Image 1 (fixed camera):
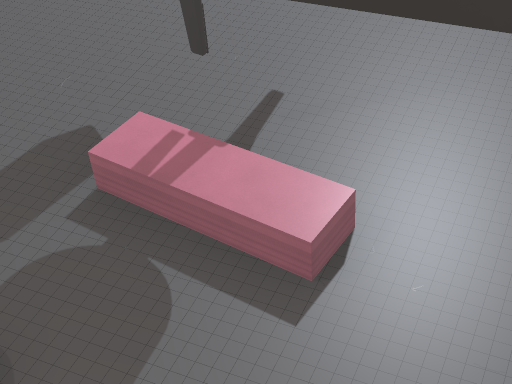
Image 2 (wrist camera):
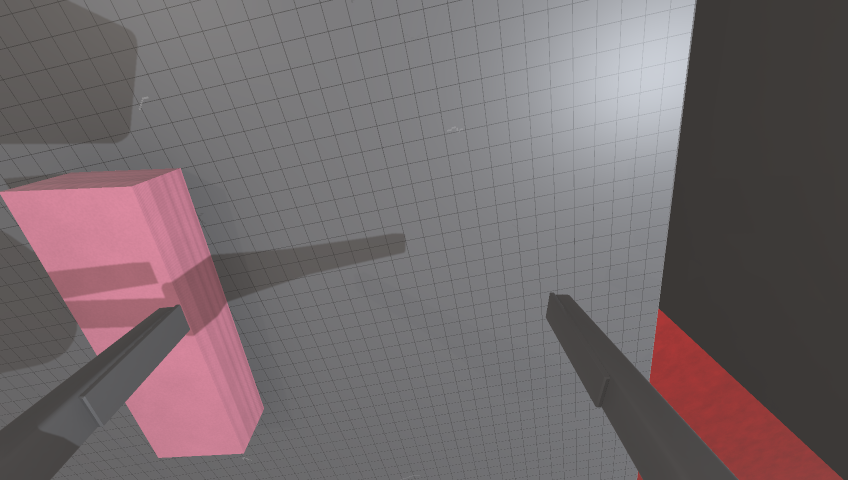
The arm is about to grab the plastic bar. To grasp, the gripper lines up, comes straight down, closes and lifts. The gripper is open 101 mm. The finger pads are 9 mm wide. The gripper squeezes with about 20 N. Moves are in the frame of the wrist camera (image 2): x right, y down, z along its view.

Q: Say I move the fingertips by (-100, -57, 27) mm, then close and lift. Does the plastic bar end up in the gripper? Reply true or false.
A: false

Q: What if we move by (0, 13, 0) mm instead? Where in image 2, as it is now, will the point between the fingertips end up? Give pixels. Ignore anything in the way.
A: (368, 358)

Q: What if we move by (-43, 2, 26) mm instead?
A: (259, 300)

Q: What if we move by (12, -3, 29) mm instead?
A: (415, 285)
